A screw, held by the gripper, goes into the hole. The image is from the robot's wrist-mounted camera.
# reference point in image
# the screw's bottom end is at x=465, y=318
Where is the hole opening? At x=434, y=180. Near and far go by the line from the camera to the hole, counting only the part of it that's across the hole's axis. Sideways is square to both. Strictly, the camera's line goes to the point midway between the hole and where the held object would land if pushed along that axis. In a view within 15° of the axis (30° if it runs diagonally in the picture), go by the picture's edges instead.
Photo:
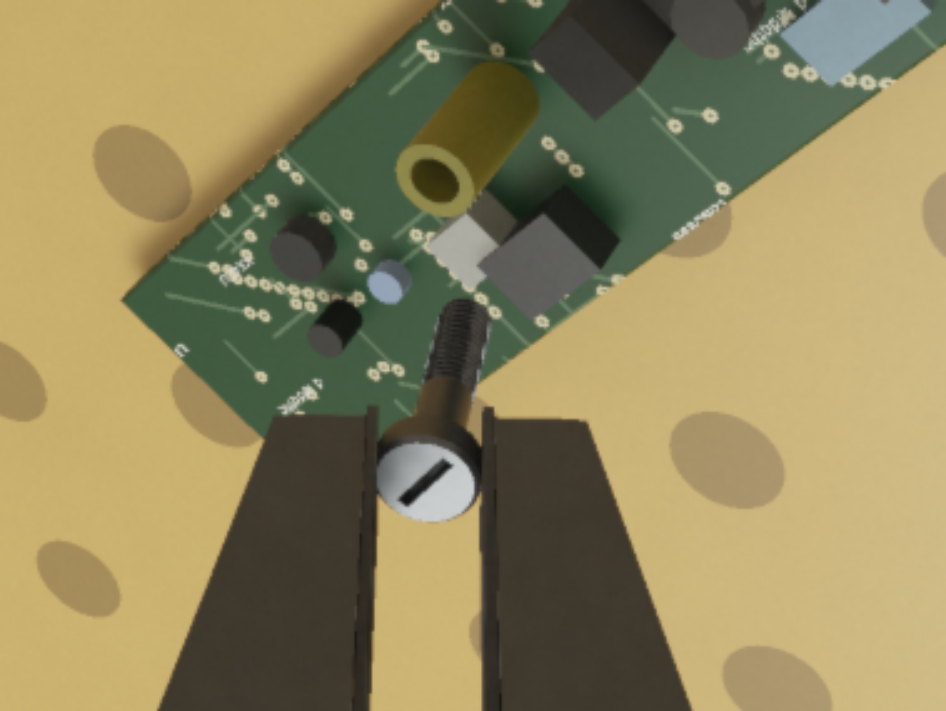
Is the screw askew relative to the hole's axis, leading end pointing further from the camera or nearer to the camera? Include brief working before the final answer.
Leading end at x=465, y=318
10 mm back along its center line: x=445, y=399
If it were straight, that would be at x=406, y=398
The difference has a component of 18.3 px nearer to the camera
At about 9.48 px/mm, that's 18.3 / 9.48 = 1.9 mm
Its back end leans asin(1.9 / 10) = 11° that way, so its leading end points further from the camera
So: further
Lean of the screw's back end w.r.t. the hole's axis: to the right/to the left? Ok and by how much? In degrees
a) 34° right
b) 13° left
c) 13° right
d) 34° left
c
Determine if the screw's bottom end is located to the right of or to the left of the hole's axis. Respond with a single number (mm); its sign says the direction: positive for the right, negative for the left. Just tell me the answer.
8.2
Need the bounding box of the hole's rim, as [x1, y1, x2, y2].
[410, 157, 459, 203]
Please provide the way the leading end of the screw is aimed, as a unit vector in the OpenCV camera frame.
[0.17, -0.51, 0.84]
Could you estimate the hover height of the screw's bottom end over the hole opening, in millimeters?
9.5
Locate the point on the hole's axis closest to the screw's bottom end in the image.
x=379, y=249
